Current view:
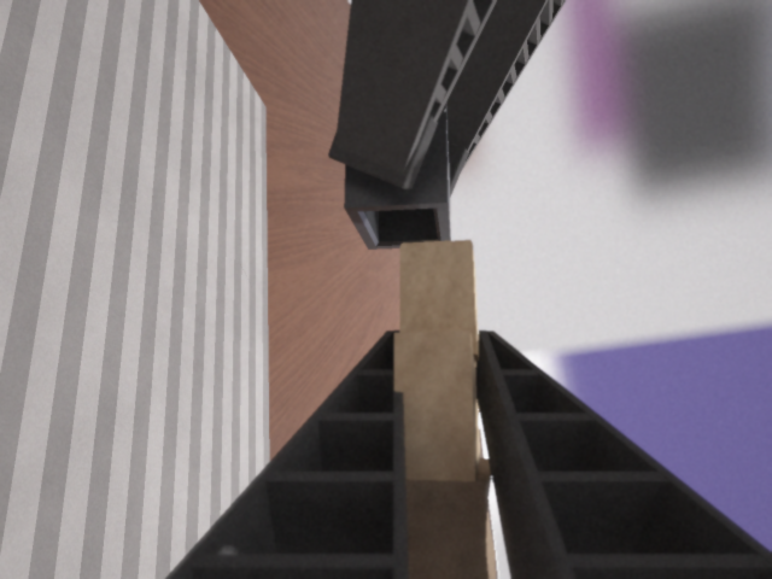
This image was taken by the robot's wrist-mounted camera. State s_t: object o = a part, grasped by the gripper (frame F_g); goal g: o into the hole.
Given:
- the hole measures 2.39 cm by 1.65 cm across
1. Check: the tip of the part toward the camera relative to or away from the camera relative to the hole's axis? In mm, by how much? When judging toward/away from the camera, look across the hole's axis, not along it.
toward, 5.4 mm
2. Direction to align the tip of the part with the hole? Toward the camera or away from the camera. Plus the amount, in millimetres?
away, 5.4 mm
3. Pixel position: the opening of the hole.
(403, 229)
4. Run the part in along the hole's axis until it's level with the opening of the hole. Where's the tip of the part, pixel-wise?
(440, 220)
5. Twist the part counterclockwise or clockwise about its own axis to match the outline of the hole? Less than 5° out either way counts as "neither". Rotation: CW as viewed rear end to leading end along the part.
neither
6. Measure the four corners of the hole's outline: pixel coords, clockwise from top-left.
(362, 213), (433, 209), (438, 242), (378, 245)
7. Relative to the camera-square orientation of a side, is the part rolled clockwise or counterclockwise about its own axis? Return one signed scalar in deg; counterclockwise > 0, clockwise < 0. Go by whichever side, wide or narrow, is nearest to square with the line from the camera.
5
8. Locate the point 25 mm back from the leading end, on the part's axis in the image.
(443, 361)
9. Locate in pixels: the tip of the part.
(440, 256)
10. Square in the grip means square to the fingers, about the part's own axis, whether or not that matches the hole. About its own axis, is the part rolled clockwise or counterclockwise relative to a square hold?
counterclockwise
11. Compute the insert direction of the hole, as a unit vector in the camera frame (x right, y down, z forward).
[0.00, -0.97, 0.23]
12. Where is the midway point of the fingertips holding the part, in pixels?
(438, 358)
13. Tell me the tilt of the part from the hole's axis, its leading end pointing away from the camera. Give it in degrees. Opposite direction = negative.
0
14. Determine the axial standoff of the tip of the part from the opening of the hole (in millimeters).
9.0 mm
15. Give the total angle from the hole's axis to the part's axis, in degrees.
0°
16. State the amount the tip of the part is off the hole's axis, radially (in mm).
10.6 mm
